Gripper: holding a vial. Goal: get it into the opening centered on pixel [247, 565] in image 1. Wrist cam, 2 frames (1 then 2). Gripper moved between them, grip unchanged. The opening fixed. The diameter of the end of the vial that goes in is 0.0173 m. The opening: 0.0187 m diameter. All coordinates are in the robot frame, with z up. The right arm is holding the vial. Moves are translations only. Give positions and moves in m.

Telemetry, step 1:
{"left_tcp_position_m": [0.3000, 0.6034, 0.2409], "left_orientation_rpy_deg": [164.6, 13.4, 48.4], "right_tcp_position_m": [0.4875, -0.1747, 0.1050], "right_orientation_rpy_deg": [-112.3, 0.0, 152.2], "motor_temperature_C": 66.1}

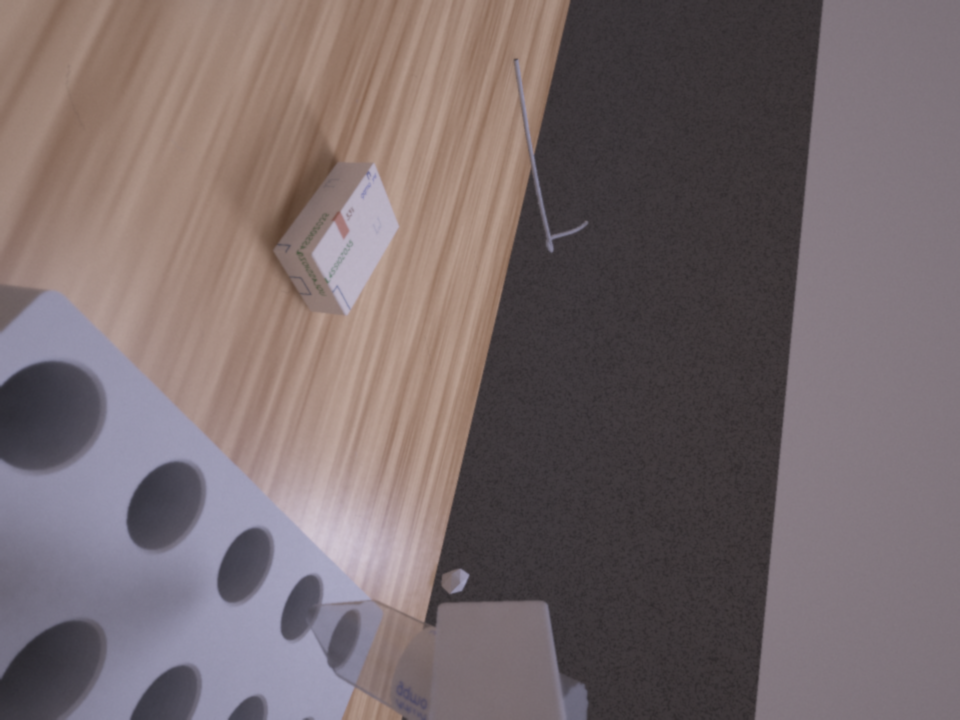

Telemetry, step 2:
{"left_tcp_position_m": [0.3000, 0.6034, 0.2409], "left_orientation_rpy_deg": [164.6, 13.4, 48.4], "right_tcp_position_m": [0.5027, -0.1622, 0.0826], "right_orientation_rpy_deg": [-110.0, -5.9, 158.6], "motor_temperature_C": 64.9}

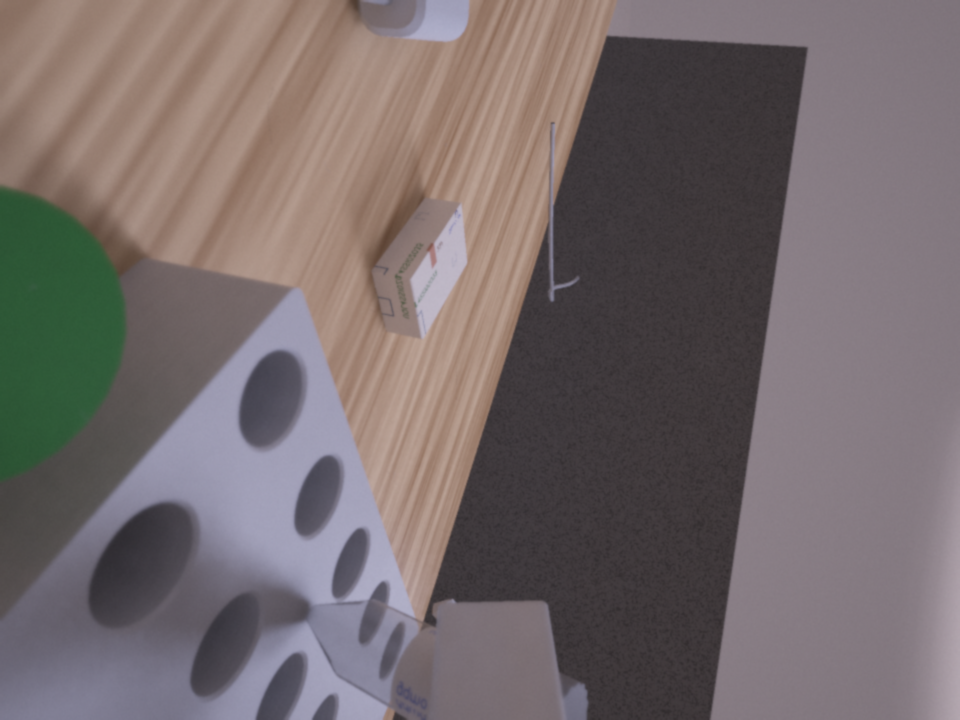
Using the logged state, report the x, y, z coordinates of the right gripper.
[0.5027, -0.1622, 0.0826]
